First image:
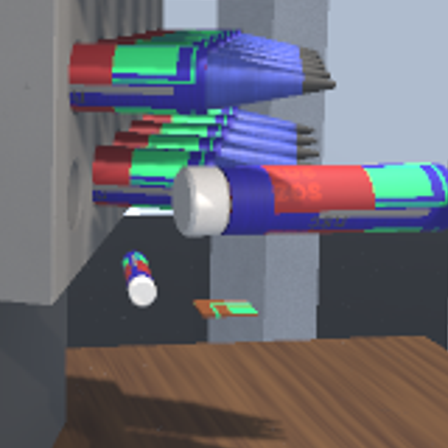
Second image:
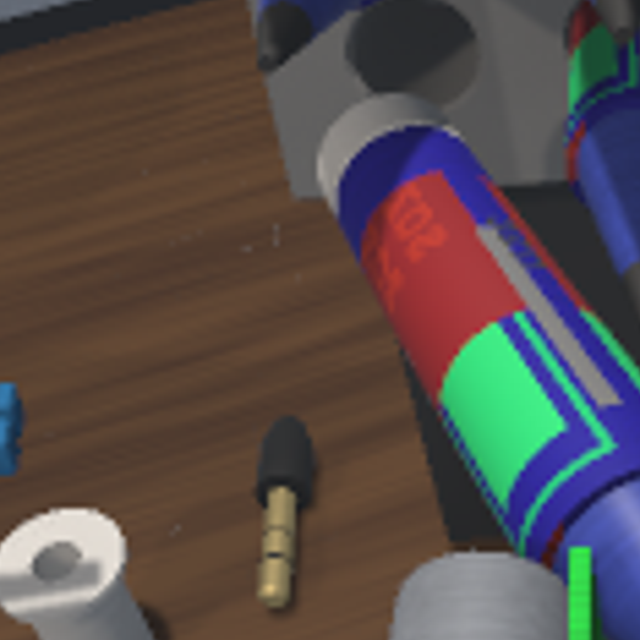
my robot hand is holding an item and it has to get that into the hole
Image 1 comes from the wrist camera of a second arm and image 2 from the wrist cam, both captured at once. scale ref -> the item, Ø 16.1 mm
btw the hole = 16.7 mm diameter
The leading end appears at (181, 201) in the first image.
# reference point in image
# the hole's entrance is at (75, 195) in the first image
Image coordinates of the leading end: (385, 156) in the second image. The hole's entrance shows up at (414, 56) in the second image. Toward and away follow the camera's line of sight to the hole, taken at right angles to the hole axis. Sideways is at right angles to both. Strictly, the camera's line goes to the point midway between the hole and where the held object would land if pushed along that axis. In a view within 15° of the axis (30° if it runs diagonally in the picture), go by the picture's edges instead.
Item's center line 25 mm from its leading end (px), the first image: (283, 199)
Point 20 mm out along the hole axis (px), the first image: (159, 200)
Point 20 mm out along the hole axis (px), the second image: (392, 134)
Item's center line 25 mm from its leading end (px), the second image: (458, 273)
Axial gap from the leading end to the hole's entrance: 25.1 mm
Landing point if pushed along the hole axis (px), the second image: (414, 54)
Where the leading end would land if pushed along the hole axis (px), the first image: (75, 194)

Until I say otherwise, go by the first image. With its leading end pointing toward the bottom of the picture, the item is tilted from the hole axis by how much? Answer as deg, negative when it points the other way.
4

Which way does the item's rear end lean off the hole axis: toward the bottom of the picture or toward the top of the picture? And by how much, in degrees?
4° up

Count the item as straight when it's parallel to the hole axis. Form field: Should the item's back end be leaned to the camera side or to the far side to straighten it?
The back end should be leaned 24° to the camera side.

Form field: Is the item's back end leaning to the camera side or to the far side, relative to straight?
The back end leans 24° to the far side.

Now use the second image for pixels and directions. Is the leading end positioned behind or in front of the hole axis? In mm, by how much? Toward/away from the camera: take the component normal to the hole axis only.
0.2 mm in front

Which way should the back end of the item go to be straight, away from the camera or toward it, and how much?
Away from the camera, 10 degrees.

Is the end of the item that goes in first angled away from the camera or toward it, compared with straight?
away
